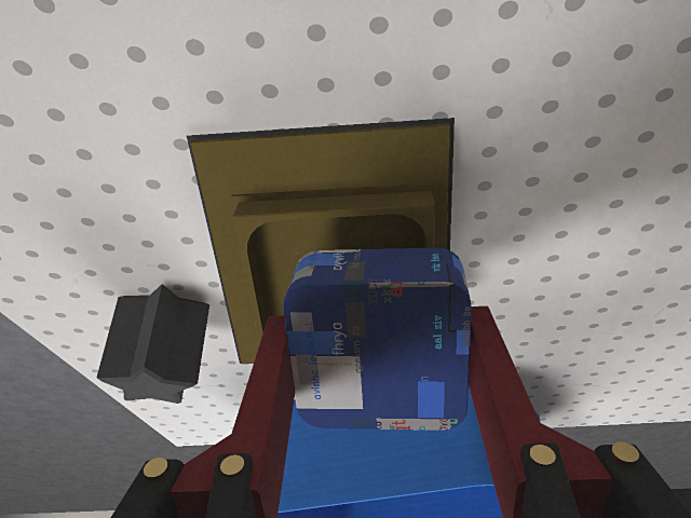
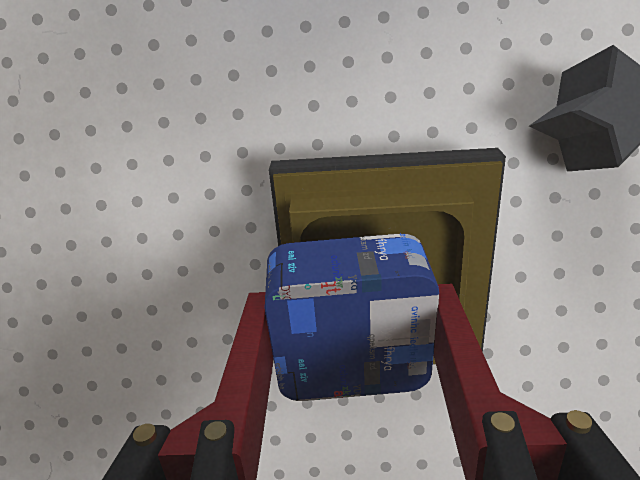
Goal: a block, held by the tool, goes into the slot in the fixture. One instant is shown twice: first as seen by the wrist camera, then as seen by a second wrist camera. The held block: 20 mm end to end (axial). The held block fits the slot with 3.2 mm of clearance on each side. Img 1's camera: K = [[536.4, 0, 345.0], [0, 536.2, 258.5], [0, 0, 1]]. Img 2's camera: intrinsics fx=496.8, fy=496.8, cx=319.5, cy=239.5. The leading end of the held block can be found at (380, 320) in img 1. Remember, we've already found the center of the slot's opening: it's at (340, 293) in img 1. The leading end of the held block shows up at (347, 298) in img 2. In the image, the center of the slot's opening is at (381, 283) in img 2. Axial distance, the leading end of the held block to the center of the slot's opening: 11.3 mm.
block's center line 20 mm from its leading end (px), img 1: (378, 361)
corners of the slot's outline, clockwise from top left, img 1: (241, 222), (427, 212), (426, 354), (268, 361)
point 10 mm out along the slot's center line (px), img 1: (339, 312)
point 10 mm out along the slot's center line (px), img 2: (384, 301)
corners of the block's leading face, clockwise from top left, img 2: (264, 244), (424, 231), (417, 343), (281, 355)
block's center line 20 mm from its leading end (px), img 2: (353, 344)
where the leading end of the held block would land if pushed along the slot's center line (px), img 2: (346, 279)
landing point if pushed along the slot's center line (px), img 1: (379, 298)
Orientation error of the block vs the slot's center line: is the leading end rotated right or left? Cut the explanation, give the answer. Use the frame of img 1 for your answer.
right
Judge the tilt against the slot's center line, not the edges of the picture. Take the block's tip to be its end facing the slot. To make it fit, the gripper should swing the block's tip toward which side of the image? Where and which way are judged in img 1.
Left
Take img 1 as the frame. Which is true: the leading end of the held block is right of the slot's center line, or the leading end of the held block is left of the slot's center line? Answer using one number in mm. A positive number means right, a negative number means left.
12.2
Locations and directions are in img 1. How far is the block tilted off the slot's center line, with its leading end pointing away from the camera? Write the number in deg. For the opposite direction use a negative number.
5
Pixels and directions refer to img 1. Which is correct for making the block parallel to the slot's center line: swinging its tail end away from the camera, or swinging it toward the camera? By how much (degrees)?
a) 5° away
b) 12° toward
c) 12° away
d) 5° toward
a
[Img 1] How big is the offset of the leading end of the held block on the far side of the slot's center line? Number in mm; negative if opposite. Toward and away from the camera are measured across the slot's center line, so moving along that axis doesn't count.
2.0
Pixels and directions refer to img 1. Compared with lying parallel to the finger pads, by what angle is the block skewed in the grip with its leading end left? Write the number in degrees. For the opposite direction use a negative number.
-4
